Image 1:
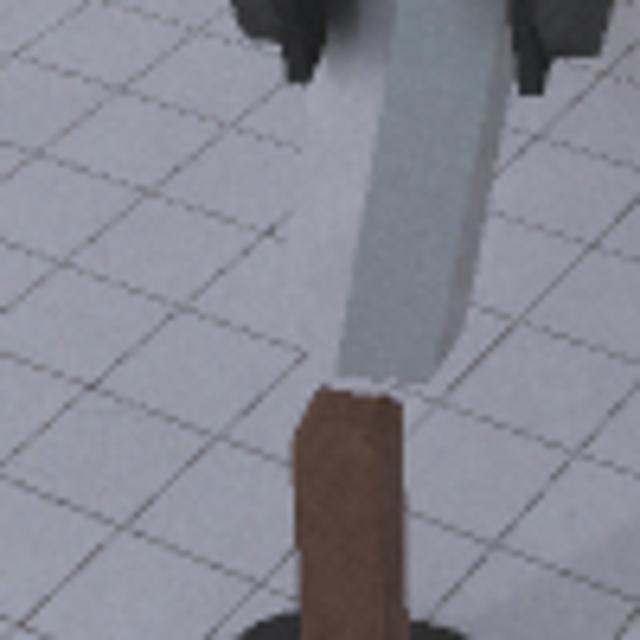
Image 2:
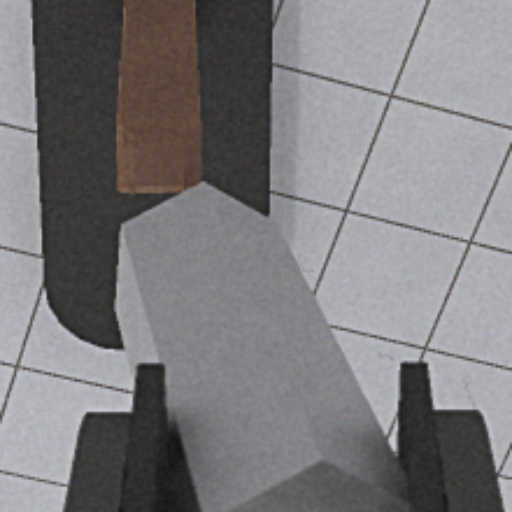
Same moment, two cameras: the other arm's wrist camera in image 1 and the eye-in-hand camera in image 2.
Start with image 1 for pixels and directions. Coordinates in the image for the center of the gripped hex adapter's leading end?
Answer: [368, 331]
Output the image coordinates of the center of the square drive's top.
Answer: [346, 408]
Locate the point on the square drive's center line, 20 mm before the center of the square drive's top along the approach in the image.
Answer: [339, 246]
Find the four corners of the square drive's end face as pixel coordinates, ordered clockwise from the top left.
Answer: [320, 380], [393, 390], [373, 437], [298, 426]
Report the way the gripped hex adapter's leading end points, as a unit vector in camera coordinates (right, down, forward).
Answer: [-0.15, 0.86, 0.48]
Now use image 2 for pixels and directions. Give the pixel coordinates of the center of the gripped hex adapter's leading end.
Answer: [195, 264]
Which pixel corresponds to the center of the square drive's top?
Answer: [158, 164]
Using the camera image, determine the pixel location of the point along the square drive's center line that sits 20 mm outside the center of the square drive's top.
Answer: [157, 264]
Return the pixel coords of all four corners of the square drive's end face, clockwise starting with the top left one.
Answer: [123, 134], [193, 133], [193, 194], [124, 195]
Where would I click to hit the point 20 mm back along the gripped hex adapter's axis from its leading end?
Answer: [232, 363]
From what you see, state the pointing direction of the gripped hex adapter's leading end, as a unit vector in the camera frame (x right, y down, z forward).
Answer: [-0.21, -0.25, 0.94]
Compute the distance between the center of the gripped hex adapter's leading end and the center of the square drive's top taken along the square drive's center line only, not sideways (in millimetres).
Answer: 13
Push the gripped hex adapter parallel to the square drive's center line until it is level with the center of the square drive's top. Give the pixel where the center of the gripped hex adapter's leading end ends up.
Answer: [193, 198]
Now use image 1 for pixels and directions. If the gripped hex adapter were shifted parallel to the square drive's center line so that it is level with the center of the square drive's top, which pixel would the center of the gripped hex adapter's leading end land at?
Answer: [372, 440]
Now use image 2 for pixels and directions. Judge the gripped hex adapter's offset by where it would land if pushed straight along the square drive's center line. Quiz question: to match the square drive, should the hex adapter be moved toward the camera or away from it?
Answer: Toward it
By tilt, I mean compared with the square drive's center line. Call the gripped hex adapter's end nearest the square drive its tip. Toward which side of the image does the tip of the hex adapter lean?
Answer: Left
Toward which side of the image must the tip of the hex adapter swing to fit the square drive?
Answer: Right
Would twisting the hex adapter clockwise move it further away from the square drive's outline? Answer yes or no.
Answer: Yes
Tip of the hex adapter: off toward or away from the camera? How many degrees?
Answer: Away, 6.1°
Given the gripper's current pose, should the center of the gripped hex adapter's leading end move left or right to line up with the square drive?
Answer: Left
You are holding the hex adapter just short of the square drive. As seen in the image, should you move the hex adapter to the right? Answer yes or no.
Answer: No
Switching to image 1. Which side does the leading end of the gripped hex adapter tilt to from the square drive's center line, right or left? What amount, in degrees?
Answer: 10.1° left
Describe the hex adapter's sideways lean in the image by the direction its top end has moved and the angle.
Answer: Right, 10.1°
